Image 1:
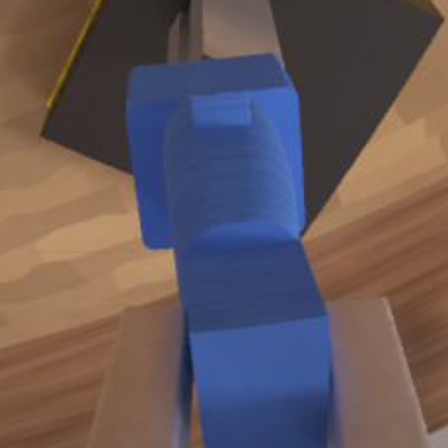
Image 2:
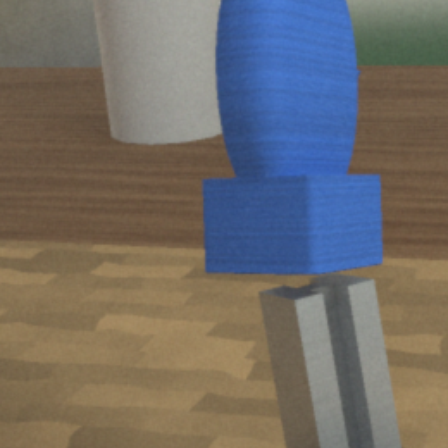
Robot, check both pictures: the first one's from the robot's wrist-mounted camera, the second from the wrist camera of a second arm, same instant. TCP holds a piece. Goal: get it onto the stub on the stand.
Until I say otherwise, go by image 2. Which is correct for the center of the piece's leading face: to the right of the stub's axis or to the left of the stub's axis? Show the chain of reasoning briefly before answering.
Leading end at [296, 268], stub at [315, 285]
Gap along the axis ≈ 4.0 mm
Pushed straight on, it lands at [299, 287]
Its miss has a component of 15.8 px to the left
Scale that way ≈ 5.02 px/mm
Offset = 15.8 / 5.02 = 3.1 mm
Answer: Left
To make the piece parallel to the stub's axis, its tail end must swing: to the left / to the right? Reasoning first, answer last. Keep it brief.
Leading end at [296, 268]
50 mm back along its center line: [288, 16]
If it were straight, that would be at [252, 17]
The difference has a component of 35.3 px to the right
At about 5.11 px/mm, that's 35.3 / 5.11 = 6.9 mm
Its tail end leans asin(6.9 / 50) = 8° that way, so its leading end points to the left
Answer: Left
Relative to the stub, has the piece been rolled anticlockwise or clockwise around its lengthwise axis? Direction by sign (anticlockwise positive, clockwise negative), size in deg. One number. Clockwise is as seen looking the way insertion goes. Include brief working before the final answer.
Across its leading end, its midline runs from [242, 267] to [353, 269]
Matched to the stub, that would run from [269, 264] to [326, 272]
So it's rolled about 31° anticlockwise
Answer: 31
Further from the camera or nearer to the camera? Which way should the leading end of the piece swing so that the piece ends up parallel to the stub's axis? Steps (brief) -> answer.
If it were straight, the piece would be seen about 81° from end-on
It's seen about 86° from end-on
Its tail end leans 86 - 81 = 5° further from the camera, so its leading end points nearer to the camera
Answer: Further
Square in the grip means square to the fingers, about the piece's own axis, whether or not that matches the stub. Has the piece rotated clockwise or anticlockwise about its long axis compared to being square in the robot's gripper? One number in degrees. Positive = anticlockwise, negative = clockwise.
2
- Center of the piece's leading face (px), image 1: [210, 128]
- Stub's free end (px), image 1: [225, 110]
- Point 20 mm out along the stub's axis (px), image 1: [229, 171]
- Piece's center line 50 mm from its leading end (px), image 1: [240, 284]
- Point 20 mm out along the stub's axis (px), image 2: [298, 187]
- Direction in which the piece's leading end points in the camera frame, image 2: [0.03, 1.00, 0.02]
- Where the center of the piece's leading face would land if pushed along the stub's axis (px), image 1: [209, 117]
